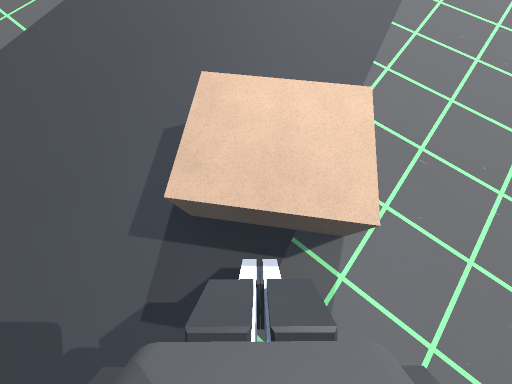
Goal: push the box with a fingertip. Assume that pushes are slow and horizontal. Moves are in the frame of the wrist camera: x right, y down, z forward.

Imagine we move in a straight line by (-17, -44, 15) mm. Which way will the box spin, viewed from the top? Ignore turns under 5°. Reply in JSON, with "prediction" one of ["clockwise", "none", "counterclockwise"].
{"prediction": "clockwise"}

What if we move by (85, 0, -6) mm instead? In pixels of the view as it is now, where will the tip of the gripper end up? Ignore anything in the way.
(414, 281)

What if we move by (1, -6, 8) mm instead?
(261, 261)
